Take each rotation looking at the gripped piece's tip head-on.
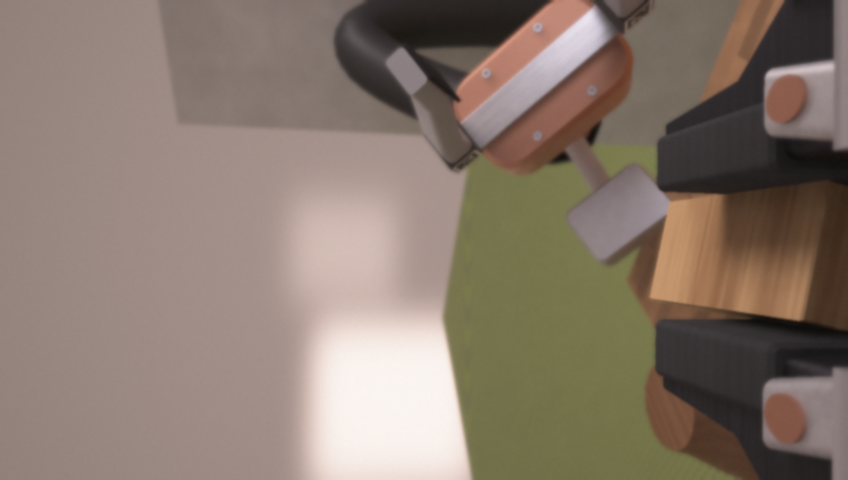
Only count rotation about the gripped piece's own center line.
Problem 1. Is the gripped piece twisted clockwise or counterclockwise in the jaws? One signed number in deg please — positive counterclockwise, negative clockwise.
+12.3

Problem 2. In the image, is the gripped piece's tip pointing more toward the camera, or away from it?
Away

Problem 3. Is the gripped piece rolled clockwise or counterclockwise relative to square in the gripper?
Counterclockwise
